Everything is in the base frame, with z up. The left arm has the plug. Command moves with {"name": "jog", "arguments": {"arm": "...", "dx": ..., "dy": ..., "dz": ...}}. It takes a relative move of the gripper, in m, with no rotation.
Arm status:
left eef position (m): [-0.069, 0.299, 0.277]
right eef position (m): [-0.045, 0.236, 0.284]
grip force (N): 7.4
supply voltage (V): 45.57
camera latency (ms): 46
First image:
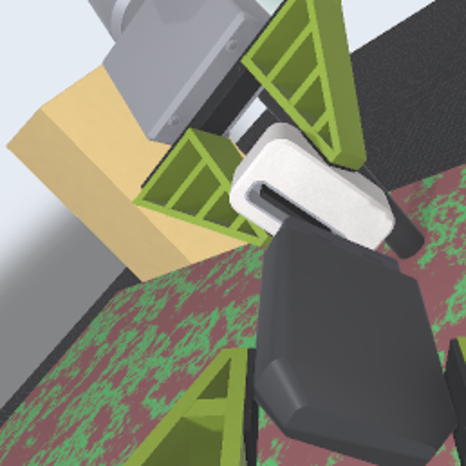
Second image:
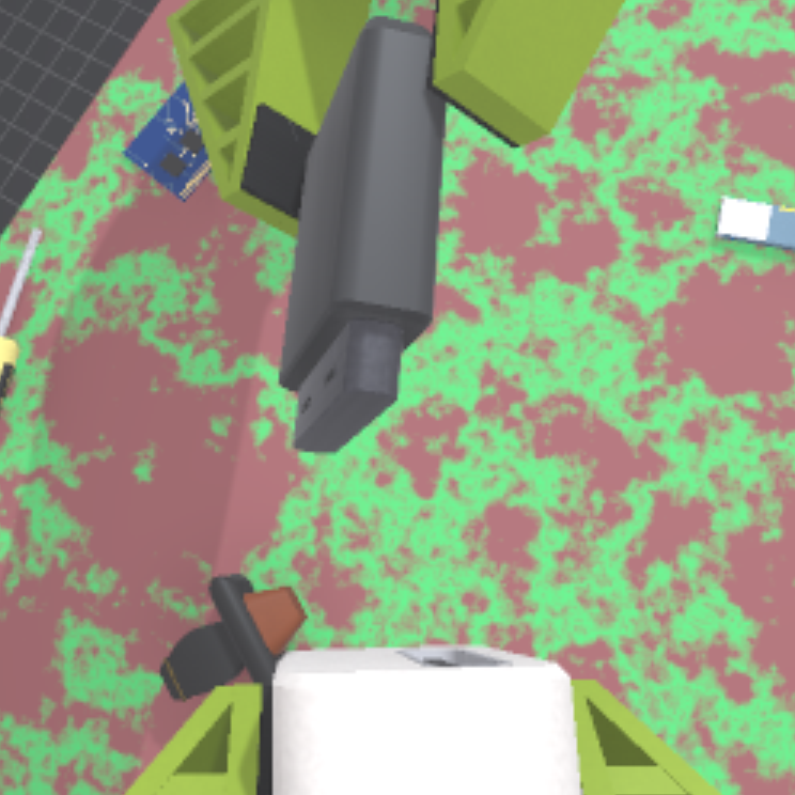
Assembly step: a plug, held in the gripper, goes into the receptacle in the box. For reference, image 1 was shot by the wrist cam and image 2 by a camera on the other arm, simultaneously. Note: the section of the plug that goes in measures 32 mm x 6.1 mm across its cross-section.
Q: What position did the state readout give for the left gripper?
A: [-0.069, 0.299, 0.277]
